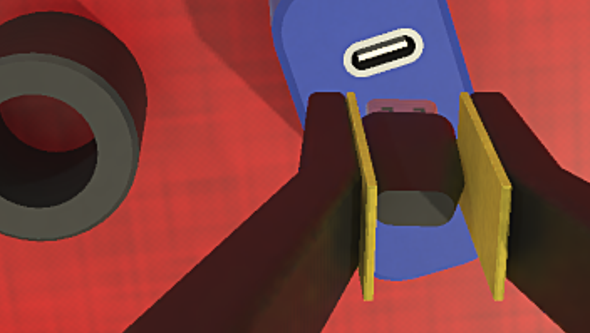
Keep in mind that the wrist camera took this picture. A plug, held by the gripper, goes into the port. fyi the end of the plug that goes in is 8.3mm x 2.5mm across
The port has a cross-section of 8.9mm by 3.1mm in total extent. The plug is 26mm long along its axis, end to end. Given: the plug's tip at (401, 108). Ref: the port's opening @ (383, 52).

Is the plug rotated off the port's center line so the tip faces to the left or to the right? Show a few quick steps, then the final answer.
Tip at (401, 108)
20 mm back along its center line: (410, 183)
If it were straight, that would be at (424, 178)
The difference has a component of 14.4 px to the left
At about 9.73 px/mm, that's 14.4 / 9.73 = 1.5 mm
Its tail end leans asin(1.5 / 20) = 4° that way, so its tip points to the right
Answer: Right
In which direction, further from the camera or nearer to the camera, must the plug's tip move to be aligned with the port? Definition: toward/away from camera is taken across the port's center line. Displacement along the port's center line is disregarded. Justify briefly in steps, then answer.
Tip at (401, 108), port at (383, 52)
Gap along the axis ≈ 21.7 mm
Pushed straight in, it lands at (382, 48)
Its miss has a component of 4.3 px nearer to the camera
Scale that way ≈ 7.09 px/mm
Offset = 4.3 / 7.09 = 0.6 mm
Answer: Further
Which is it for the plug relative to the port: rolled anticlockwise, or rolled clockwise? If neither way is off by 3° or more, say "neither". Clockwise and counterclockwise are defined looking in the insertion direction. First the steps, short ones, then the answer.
Across its tip, its midline runs from (366, 107) to (436, 109)
Matched to the port, that would run from (367, 117) to (435, 98)
So it's rolled about 19° clockwise
Answer: Clockwise
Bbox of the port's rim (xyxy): [350, 35, 415, 69]
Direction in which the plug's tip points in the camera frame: [0.07, -0.35, 0.93]
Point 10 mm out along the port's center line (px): (391, 78)
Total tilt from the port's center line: 4°
